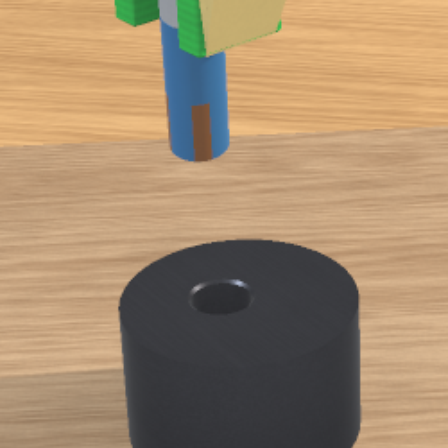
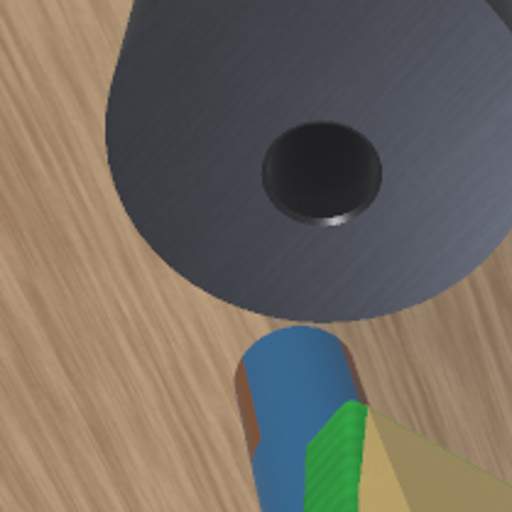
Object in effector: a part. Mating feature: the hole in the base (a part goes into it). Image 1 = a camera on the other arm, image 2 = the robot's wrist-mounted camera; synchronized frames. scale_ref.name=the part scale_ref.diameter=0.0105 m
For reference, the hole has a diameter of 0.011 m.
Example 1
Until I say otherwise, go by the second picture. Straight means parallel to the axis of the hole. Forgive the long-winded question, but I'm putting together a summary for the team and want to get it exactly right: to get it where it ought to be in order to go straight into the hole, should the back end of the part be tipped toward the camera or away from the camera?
Away

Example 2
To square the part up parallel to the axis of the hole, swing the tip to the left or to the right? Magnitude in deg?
10° right

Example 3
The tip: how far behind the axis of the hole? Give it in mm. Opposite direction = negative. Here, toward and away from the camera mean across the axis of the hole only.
3.4

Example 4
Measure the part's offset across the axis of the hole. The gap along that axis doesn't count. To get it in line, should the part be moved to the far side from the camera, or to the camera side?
To the camera side, 3.4 mm.

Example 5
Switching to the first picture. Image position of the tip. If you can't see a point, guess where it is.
(199, 145)

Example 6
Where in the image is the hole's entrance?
(221, 296)

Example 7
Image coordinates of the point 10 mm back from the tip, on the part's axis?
(196, 98)

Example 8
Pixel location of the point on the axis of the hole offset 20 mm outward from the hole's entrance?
(216, 199)

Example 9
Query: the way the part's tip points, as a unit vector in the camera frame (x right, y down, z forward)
[-0.01, 0.81, 0.59]

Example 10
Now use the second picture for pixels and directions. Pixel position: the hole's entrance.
(321, 174)

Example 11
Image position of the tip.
(294, 375)

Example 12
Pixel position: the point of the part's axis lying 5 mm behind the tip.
(303, 408)

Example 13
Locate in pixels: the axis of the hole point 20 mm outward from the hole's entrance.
(320, 284)

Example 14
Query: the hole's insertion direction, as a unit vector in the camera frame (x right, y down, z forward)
[0.00, -0.53, 0.85]

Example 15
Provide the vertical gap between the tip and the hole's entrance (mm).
29.2

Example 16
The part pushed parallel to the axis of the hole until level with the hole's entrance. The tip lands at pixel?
(300, 202)

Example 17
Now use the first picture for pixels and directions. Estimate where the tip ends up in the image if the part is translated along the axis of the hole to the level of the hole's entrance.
(207, 288)
